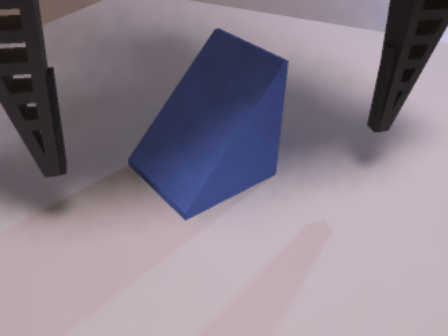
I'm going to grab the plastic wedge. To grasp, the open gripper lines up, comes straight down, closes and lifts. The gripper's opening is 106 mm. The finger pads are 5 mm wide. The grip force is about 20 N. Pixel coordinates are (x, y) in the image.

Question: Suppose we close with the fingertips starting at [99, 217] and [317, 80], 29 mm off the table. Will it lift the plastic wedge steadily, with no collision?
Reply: No.
